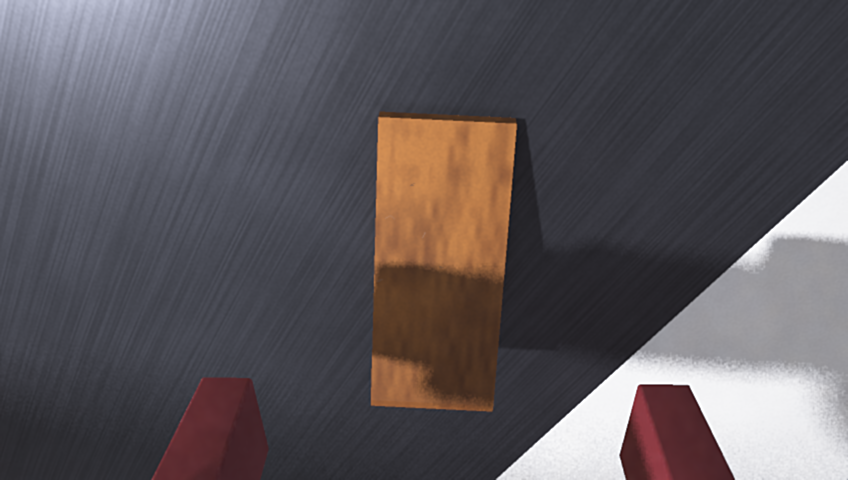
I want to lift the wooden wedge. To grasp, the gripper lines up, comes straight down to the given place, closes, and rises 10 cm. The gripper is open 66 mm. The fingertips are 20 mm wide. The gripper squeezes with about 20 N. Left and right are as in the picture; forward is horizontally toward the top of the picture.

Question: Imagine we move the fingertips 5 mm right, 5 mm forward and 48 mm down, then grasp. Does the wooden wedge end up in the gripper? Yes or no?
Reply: Yes

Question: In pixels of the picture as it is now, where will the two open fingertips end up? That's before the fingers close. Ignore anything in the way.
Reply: [328, 241] and [606, 243]

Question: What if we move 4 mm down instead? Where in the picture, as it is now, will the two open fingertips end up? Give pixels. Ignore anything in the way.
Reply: [266, 397] and [622, 403]

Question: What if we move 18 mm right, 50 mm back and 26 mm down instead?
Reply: [382, 465] and [638, 470]
